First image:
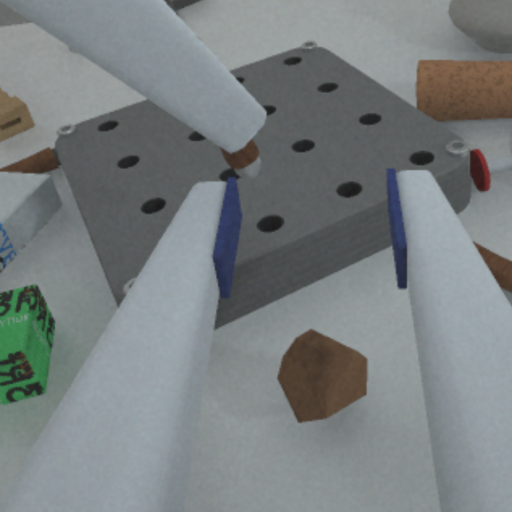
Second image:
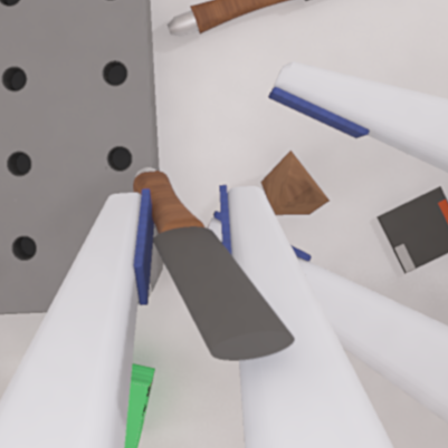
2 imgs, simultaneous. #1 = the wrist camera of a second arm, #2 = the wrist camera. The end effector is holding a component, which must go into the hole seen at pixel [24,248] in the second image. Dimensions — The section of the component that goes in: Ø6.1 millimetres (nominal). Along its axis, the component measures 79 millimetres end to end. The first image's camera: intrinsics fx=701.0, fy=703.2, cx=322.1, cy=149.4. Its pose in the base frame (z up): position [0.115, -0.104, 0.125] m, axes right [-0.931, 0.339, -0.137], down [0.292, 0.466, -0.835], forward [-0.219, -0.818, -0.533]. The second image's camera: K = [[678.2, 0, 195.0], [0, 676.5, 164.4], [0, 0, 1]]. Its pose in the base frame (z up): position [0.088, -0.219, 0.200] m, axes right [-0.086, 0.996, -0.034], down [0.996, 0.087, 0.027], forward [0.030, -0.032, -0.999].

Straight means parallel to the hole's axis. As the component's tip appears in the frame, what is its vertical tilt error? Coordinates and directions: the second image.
Tip tilted up
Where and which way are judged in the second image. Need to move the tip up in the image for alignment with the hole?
No
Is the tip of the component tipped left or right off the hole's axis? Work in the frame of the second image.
Left
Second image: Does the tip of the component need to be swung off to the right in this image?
Yes.
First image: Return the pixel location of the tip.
(252, 172)
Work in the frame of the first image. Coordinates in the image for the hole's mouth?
(153, 205)
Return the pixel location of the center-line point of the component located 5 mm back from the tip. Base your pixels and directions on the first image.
(245, 160)
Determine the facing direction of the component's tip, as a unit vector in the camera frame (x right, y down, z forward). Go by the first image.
[0.23, 0.57, 0.79]
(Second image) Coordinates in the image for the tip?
(145, 176)
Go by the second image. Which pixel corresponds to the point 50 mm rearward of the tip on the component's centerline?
(198, 259)
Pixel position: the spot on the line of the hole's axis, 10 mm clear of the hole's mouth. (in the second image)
(13, 254)
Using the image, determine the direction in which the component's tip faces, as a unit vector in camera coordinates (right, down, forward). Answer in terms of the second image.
[-0.25, -0.27, 0.93]
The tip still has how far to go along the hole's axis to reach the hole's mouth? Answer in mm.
22.6 mm
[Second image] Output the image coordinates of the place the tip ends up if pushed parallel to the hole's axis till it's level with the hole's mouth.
(154, 172)
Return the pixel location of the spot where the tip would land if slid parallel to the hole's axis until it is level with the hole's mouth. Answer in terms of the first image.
(269, 249)
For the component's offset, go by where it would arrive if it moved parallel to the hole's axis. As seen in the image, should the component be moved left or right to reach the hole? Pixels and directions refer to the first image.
Left
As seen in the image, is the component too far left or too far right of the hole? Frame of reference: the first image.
Too far right
